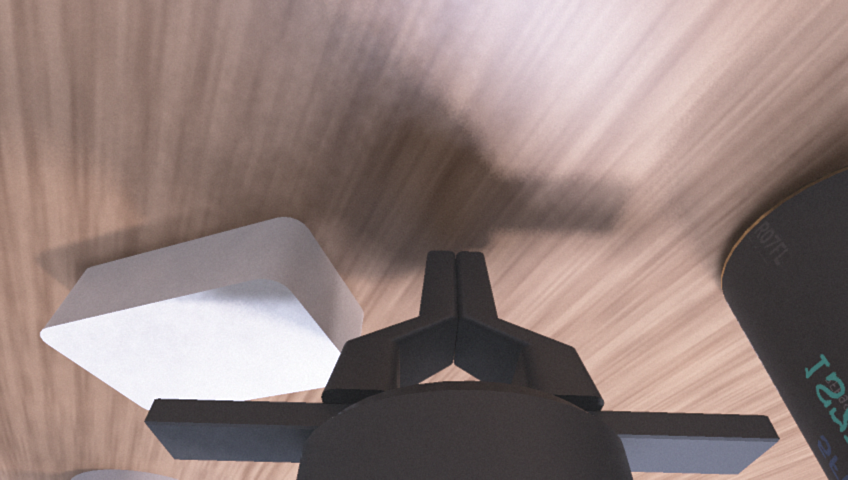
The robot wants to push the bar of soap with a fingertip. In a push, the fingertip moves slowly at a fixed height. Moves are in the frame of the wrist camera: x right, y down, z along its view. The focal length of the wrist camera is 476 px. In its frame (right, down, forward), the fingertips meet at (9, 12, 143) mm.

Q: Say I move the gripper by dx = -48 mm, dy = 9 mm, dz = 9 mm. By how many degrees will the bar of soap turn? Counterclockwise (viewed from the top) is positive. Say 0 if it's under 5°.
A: 0

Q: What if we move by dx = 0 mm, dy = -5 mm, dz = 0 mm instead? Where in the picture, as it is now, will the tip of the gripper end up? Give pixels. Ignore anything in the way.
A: (454, 261)

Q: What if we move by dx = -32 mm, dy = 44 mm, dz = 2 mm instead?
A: (346, 422)
